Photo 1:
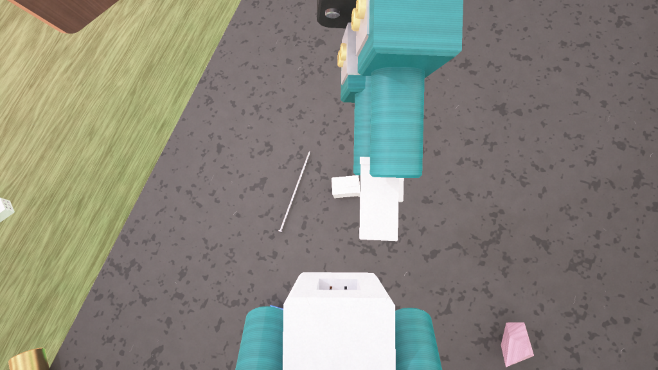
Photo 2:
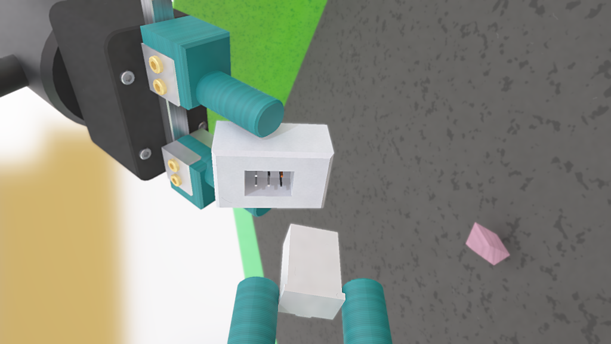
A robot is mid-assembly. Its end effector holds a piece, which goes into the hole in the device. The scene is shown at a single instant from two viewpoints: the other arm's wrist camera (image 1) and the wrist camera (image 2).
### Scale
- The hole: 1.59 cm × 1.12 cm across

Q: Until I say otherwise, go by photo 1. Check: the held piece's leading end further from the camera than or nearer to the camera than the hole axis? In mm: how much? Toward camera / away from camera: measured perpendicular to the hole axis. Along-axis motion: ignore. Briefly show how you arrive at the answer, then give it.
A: Photo 1: leading end at (379, 235), hole at (338, 283)
Photo 2: leading end at (310, 237), hole at (268, 184)
Let g be the gap along the axis, d the offset away from photo 1's camera, and s the offset to the right in photo 1
s ≈ 11.8 mm
In photo 1 it looks 14.5 mm out along the axis: 0.98 g + 0.19 d - 0.01 s = 14.5
In photo 2 it looks 13.1 mm across the axis (right is positive): 0.99 d - 0.12 s = 13.1
Solving: g = 12.1 mm, d = 14.7 mm
=> 14.7 mm further
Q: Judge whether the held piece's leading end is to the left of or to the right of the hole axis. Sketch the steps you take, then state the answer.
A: Leading end at (379, 235), hole at (338, 283)
Gap along the axis ≈ 12.1 mm
Pushed straight in, it lands at (379, 275)
Its miss has a component of 40.9 px to the right
Scale that way ≈ 3.48 px/mm
Offset = 40.9 / 3.48 = 11.8 mm
=> right
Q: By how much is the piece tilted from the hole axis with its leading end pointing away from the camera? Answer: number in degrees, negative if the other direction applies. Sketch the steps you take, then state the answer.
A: If it were straight, the piece would be seen about 86° from end-on
It's seen about 80° from end-on
Its back end leans 86 - 80 = 6° nearer to the camera, so its leading end points further from the camera
=> 6
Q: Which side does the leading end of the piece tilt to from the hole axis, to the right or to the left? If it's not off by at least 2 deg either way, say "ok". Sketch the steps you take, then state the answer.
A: Leading end at (379, 235)
10 mm back along its center line: (380, 203)
If it were straight, that would be at (379, 203)
The difference has a component of 0.5 px to the right
At about 3.27 px/mm, that's 0.5 / 3.27 = 0.2 mm
Its back end leans asin(0.2 / 10) = 1° that way, so its leading end points to the left
=> ok
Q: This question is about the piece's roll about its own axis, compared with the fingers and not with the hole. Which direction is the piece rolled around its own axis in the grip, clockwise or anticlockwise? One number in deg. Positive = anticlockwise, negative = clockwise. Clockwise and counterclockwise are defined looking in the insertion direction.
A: -14
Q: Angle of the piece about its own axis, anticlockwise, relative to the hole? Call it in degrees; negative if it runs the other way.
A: -9
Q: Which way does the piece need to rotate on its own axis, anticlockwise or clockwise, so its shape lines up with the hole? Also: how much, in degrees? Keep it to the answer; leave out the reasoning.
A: 9 deg anticlockwise
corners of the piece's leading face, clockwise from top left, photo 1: (363, 231), (397, 232), (397, 241), (359, 239)
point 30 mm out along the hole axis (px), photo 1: (338, 173)
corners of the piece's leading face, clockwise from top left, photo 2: (290, 222), (337, 231), (327, 251), (283, 243)
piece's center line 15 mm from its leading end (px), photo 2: (309, 277)
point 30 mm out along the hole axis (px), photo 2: (270, 260)
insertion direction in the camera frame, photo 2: [-0.09, -0.65, 0.76]
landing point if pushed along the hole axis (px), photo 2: (306, 211)
